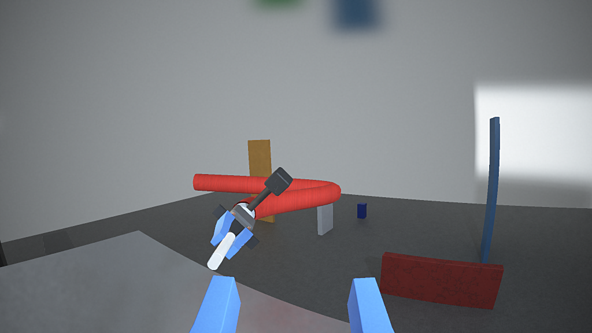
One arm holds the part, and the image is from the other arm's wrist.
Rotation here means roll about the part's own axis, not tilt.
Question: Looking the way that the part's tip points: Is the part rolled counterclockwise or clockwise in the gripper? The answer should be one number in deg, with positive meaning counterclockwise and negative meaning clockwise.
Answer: -11
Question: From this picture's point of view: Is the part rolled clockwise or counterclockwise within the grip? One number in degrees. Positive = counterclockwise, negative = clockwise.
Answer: +11
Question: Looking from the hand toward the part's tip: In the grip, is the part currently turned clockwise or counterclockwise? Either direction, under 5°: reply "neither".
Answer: Clockwise
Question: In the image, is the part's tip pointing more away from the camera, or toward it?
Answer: Toward
